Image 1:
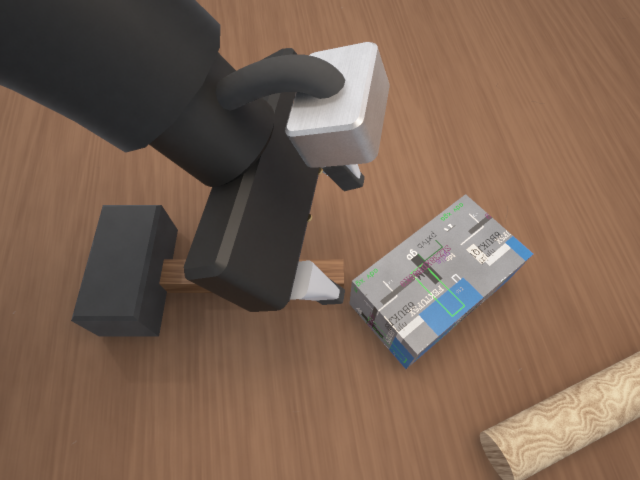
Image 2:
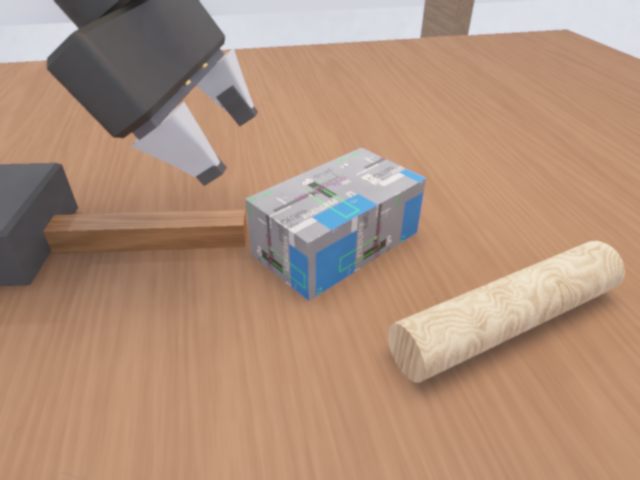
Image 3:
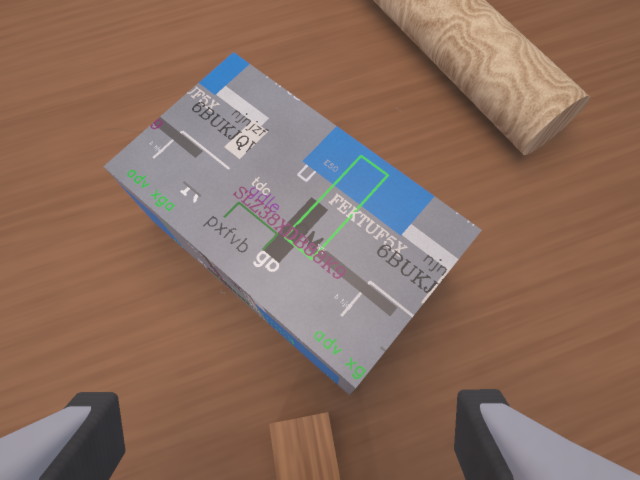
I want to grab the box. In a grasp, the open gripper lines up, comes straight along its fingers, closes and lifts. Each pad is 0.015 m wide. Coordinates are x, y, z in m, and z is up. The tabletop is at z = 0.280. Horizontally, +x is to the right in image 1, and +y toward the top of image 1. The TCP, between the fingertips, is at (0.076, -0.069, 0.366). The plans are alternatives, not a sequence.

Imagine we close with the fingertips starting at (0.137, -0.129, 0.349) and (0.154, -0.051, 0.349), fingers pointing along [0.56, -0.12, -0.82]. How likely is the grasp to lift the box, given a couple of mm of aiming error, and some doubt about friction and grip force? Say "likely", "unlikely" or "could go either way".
unlikely

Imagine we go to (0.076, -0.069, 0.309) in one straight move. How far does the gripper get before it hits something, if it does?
All the way

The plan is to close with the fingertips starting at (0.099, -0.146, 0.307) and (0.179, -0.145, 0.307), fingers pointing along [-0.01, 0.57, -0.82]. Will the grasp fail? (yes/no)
yes

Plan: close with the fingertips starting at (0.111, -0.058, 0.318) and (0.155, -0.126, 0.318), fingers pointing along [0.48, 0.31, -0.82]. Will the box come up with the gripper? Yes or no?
Yes

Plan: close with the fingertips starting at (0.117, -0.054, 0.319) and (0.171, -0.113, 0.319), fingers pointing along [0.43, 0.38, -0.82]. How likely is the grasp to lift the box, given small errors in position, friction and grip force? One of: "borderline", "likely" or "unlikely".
likely

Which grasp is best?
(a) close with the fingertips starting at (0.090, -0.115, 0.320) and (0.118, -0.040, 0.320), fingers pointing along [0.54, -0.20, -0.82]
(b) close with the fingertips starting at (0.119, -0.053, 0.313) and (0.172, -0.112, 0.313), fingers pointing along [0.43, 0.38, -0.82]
(b)

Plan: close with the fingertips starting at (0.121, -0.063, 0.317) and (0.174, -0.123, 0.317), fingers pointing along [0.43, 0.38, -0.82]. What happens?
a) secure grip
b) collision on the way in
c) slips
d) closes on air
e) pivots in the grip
b

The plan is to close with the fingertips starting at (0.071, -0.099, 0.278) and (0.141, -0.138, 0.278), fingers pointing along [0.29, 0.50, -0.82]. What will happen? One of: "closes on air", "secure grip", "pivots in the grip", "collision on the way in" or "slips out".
collision on the way in

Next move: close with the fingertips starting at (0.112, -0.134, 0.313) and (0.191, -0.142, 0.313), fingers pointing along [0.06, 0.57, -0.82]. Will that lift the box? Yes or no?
No

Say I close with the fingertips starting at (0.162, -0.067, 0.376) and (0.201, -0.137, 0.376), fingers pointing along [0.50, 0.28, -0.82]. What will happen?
The fingers miss it, and close on air.

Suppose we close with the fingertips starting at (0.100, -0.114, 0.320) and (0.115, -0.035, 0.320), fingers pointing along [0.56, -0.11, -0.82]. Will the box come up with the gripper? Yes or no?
No

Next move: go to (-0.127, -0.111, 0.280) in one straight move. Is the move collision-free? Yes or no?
No

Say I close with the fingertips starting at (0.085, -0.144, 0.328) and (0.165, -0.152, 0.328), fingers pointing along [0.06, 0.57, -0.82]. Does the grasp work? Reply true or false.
false
